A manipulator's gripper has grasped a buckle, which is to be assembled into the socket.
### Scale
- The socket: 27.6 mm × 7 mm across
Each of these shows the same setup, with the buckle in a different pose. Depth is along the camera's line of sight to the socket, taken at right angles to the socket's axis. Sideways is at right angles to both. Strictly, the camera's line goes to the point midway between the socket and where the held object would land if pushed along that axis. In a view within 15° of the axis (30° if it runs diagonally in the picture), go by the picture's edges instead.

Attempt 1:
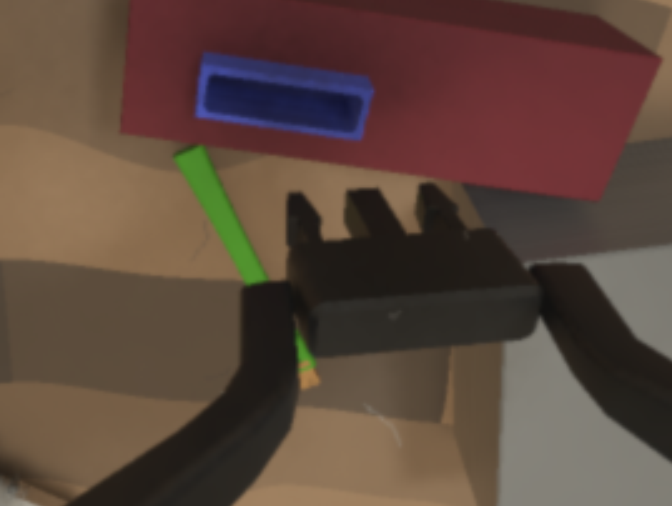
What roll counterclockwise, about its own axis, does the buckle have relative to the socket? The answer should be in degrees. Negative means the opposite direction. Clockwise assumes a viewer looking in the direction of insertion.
9
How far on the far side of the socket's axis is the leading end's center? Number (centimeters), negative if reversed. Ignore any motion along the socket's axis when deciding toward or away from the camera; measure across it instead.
1.18
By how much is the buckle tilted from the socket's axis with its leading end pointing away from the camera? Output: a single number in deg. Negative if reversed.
-4
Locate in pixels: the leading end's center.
[359, 203]
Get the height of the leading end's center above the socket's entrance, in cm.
2.02 cm

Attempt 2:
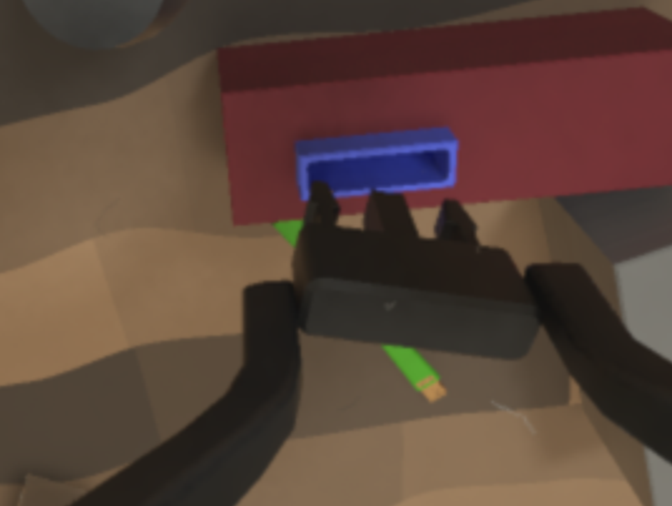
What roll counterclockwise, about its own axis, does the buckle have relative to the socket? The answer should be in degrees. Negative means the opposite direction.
-13
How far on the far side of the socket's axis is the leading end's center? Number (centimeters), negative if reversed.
-0.75
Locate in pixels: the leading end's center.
[381, 206]
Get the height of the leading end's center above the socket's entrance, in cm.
2.61 cm

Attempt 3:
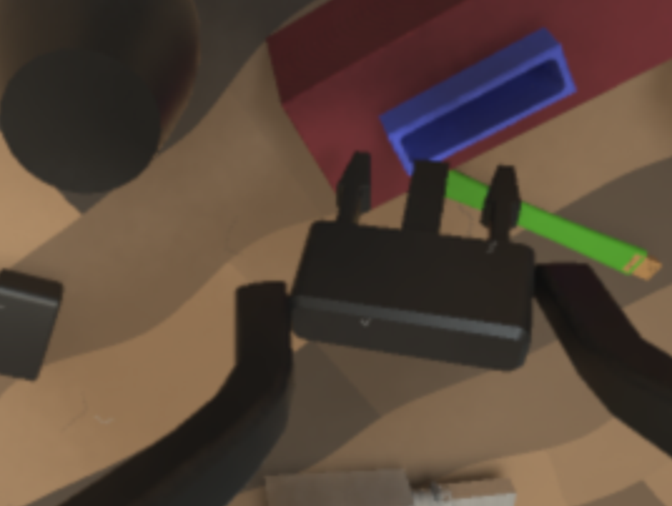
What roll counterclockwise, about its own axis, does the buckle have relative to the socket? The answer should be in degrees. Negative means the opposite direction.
-26
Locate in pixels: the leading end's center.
[430, 173]
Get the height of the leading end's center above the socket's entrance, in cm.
1.53 cm

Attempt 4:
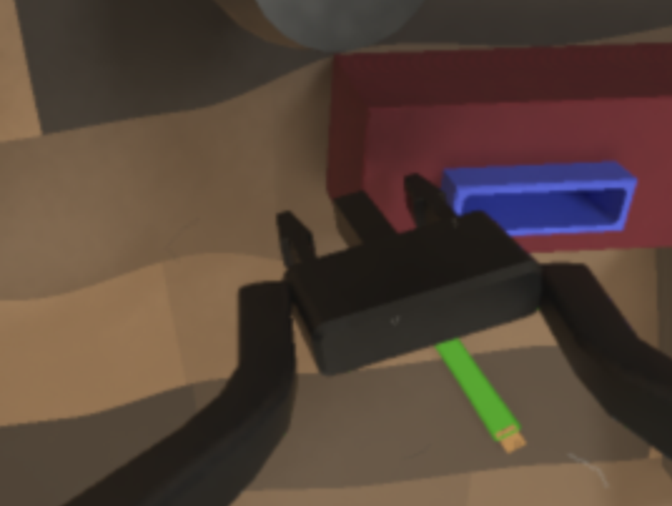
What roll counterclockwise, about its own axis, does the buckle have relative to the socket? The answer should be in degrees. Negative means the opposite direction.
12
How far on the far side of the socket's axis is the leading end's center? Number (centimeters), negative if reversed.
-2.16
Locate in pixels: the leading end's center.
[349, 208]
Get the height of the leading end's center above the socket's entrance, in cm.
0.16 cm
